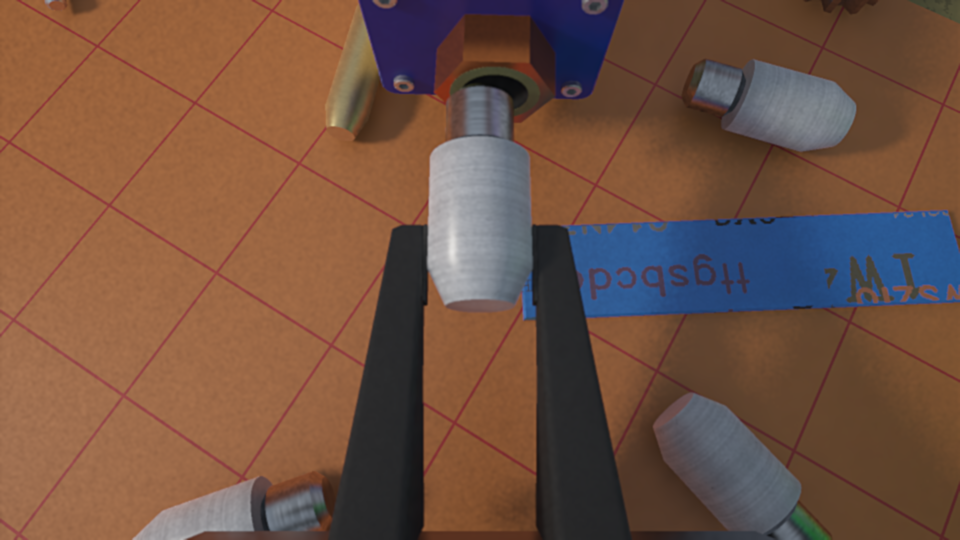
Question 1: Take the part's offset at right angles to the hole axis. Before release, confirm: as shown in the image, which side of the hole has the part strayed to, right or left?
Left
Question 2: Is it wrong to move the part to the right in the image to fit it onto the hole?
No
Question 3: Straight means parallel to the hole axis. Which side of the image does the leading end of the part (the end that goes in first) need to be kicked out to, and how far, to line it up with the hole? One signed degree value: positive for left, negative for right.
-2°
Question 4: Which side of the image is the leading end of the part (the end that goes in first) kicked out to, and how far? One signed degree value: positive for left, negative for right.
2°
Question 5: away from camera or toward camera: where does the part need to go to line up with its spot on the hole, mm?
away from camera, 2.2 mm
